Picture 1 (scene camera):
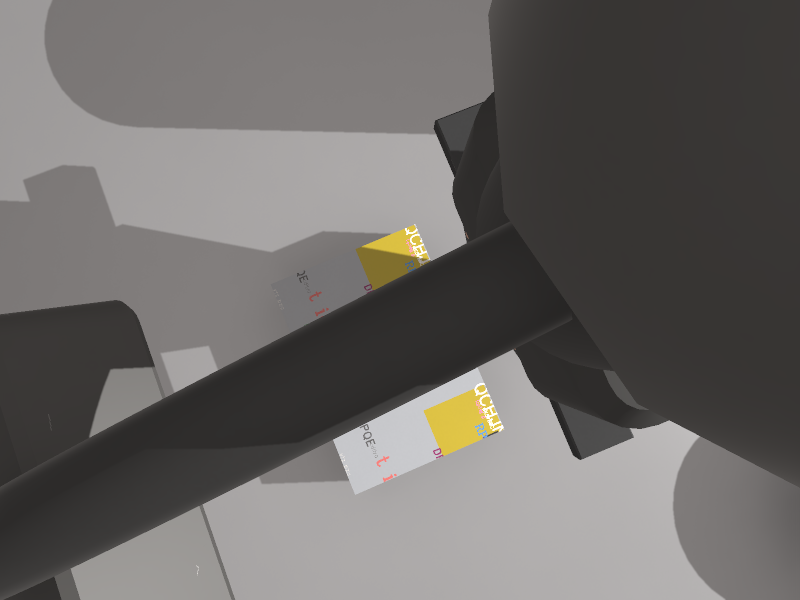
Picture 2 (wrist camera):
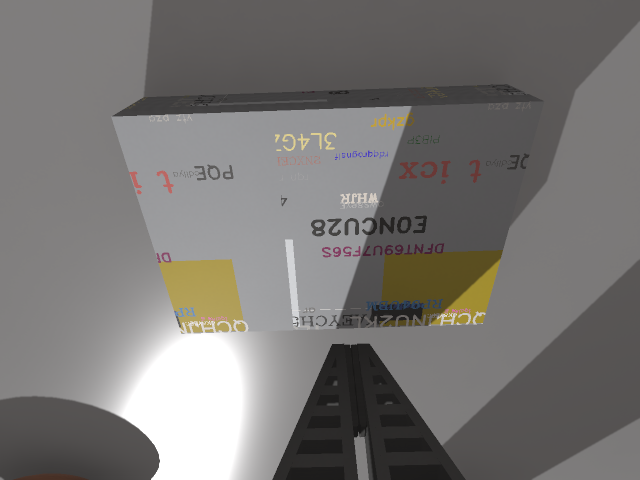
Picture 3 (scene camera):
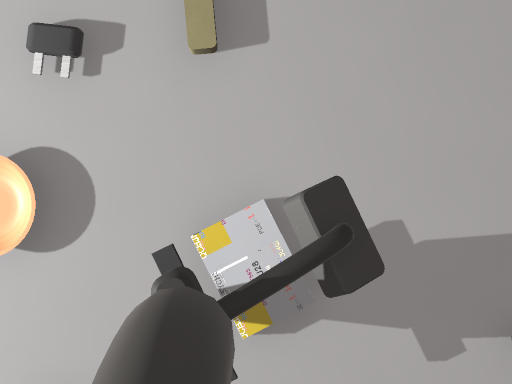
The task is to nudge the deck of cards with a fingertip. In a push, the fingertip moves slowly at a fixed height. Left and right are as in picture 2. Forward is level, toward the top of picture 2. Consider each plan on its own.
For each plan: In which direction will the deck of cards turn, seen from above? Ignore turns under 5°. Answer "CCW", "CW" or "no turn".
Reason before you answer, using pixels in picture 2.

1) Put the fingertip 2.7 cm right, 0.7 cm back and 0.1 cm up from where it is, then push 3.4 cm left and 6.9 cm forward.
Center of mass: (328, 221)
Path: (428, 364) to (334, 176)
Looking along the push, its line passes 0.7 cm right of the center of mass.
Pushing on the right turns it counterclockwise.
Answer: CCW

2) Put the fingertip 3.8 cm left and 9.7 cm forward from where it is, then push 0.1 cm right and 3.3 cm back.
Center of mass: (328, 221)
Path: (174, 8) to (207, 169)
Looking along the push, its line passes 2.9 cm right of the center of mass.
Pushing on the right turns it counterclockwise.
Answer: CCW
